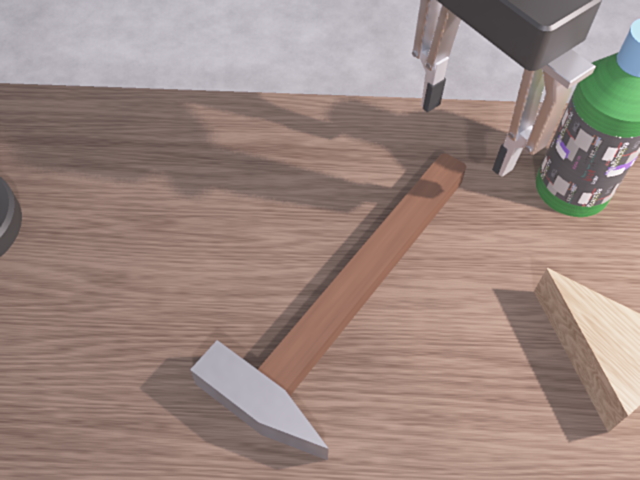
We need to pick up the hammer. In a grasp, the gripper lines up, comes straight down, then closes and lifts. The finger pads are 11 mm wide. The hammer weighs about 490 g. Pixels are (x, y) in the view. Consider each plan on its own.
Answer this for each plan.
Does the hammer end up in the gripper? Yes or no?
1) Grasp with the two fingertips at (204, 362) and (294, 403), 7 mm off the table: No
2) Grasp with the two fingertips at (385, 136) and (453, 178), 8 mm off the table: No
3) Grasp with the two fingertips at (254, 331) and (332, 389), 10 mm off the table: Yes
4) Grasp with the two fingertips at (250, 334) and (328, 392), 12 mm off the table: Yes
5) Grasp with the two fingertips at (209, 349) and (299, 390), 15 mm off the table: Yes
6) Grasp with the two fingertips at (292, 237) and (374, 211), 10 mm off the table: No
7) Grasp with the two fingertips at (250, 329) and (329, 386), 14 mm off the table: Yes
